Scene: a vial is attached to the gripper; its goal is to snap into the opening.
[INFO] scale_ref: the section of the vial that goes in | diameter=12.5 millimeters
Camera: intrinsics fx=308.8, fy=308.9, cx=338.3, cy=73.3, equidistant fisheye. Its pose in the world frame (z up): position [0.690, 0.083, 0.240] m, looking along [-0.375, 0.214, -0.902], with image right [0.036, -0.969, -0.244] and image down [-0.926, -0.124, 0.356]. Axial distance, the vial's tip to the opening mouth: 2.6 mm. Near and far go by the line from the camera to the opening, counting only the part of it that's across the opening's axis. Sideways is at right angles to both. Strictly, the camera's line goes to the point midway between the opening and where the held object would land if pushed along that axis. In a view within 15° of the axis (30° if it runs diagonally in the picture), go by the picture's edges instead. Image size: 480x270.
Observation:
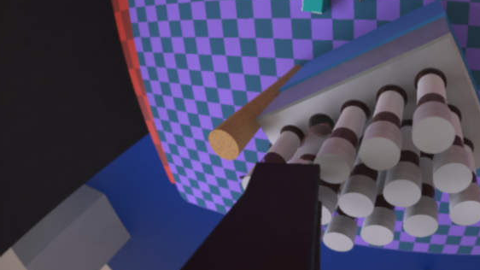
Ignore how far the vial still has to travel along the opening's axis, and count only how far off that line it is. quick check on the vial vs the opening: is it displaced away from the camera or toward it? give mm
toward the camera, 4 mm
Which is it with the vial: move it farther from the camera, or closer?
Move it farther from the camera, 4 mm.
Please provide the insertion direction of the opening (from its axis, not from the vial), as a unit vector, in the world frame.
[0.00, 0.00, -1.00]
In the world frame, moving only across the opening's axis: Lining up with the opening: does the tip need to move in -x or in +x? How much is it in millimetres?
-x, 3 mm
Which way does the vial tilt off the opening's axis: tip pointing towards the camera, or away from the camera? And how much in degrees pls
away, 2°
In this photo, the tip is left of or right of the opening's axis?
right
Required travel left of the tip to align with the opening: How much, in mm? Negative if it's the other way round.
2
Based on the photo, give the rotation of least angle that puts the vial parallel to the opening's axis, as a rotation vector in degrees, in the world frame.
[-1, -2, 0]
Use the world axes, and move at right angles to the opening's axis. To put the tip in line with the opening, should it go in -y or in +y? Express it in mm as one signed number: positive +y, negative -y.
3
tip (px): (326,125)
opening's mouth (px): (322,125)
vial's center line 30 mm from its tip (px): (308,155)
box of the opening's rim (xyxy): [310, 114, 334, 136]
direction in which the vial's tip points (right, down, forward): [0.23, -0.32, 0.92]
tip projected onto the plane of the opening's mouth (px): (327,122)
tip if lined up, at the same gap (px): (320,128)
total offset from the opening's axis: 4 mm
